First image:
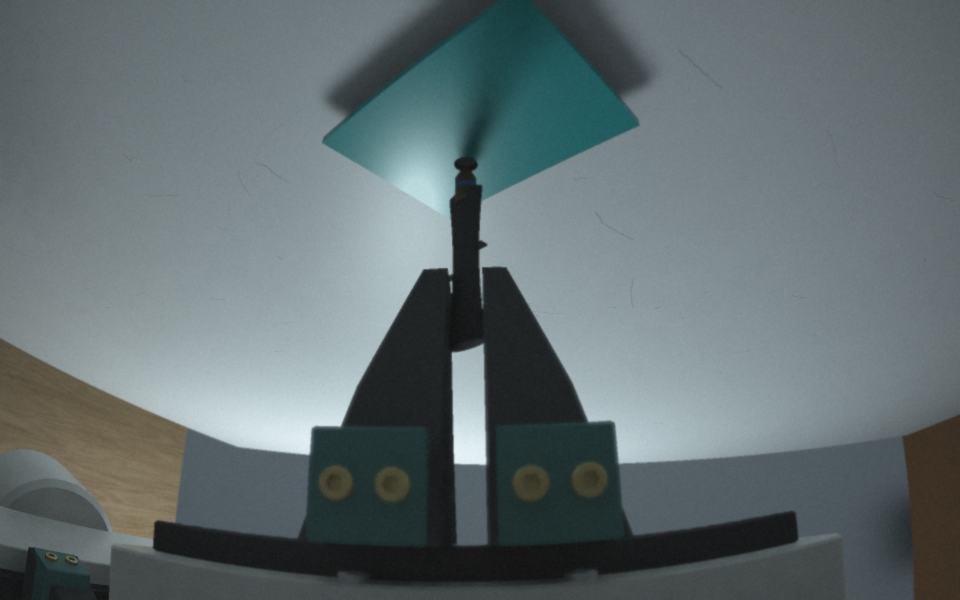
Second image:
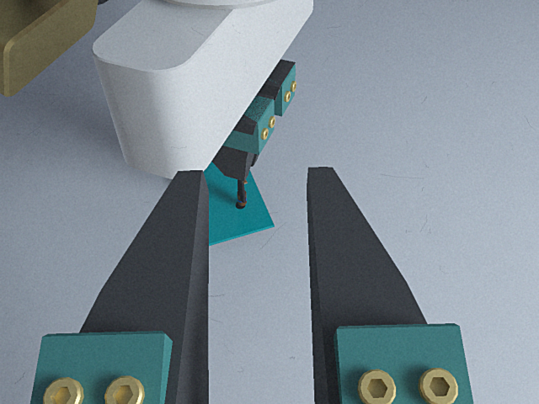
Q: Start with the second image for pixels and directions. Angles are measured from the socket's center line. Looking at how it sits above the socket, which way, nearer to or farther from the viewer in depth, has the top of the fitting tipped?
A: Away from the viewer
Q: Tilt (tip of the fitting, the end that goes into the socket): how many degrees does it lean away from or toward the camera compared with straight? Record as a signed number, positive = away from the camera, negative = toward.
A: -3°
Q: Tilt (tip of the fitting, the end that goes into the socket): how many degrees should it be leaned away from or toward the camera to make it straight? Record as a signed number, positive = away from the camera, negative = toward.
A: 3°
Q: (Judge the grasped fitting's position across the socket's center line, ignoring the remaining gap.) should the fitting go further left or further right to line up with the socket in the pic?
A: further left
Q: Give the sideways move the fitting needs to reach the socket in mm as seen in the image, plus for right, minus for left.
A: -1.2 mm
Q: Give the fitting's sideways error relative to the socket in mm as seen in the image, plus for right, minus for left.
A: +1.2 mm
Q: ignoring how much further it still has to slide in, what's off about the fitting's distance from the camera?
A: it's too close
